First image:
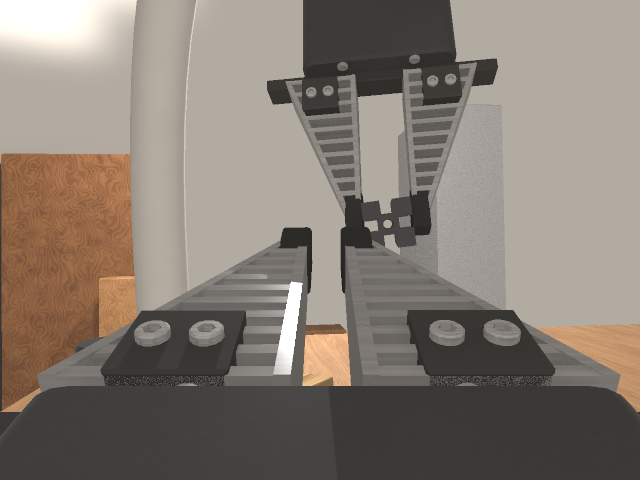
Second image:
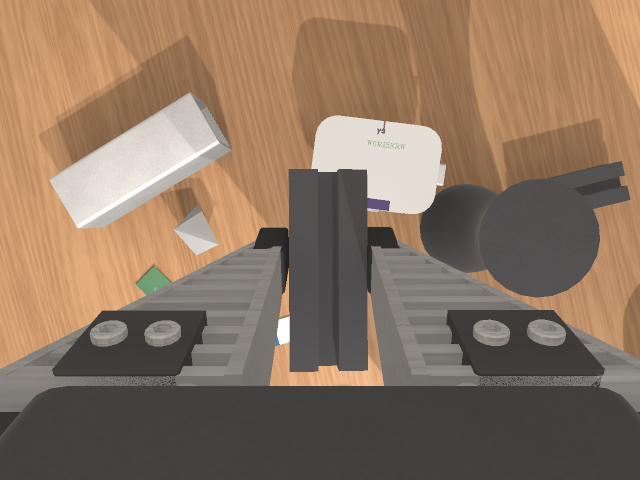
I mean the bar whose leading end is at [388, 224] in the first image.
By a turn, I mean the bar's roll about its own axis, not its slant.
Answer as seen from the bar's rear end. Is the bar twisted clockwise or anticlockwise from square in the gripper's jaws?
Clockwise
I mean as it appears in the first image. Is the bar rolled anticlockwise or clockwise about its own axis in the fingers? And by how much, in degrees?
4° anticlockwise
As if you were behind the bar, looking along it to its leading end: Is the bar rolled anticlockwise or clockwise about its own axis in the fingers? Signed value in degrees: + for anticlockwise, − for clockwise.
-4
